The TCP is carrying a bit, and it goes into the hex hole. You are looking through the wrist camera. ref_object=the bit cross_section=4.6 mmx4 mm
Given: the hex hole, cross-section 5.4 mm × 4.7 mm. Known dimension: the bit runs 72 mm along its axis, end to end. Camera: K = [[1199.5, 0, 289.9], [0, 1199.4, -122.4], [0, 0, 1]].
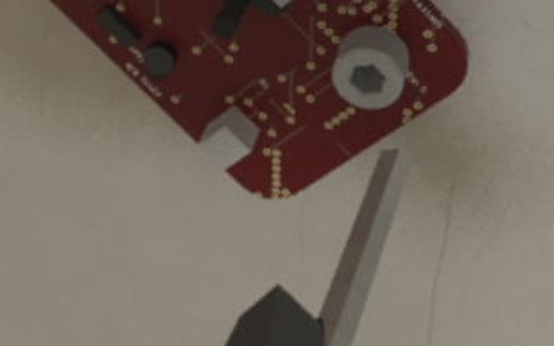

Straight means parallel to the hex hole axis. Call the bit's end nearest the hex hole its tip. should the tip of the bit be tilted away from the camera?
no
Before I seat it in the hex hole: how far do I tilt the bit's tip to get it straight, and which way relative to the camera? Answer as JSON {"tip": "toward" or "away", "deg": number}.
{"tip": "toward", "deg": 7.7}
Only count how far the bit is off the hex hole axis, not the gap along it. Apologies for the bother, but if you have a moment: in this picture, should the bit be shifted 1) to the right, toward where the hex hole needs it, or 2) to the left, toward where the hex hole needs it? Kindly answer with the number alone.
2
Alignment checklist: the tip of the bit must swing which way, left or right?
left
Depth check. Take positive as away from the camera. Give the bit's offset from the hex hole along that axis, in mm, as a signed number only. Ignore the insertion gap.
-5.4
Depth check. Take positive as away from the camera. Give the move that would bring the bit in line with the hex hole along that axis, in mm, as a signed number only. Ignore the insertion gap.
+5.4
